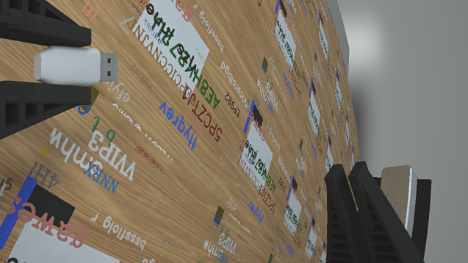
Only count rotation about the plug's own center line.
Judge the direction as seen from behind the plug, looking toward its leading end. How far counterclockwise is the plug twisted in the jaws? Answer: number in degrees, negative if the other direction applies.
-6
